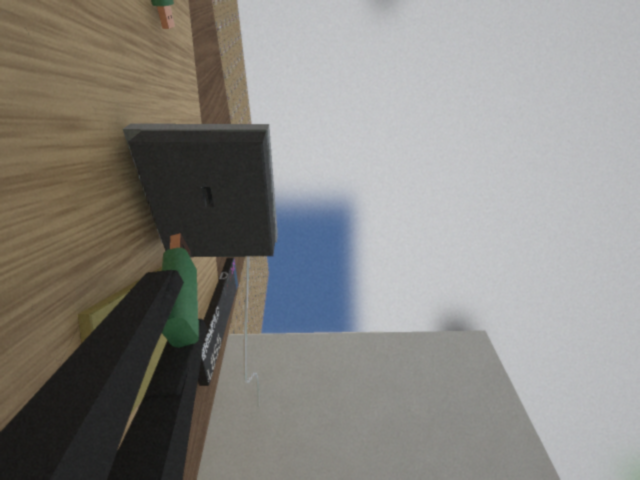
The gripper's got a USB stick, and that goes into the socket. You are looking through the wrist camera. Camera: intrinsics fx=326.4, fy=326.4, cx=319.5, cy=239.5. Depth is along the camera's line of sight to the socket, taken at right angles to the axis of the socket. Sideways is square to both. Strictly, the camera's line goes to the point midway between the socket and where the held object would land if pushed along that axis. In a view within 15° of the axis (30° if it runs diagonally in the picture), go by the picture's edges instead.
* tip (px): (180, 243)
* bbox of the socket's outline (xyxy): [200, 186, 214, 207]
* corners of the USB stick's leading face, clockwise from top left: (170, 235), (180, 233), (190, 251), (181, 254)
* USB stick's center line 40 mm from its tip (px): (179, 315)
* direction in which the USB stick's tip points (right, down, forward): [-0.28, -0.65, 0.70]
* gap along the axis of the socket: 34.0 mm
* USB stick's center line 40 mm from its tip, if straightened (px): (146, 311)
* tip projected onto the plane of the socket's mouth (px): (200, 205)
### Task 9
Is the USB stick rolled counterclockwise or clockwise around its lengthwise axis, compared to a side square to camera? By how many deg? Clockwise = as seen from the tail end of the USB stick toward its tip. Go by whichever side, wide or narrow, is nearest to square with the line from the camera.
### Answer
counterclockwise, 22 degrees
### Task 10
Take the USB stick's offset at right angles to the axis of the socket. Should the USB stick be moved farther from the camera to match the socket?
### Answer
No
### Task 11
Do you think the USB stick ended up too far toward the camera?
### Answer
No
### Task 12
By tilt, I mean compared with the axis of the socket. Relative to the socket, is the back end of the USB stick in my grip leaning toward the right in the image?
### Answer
Yes
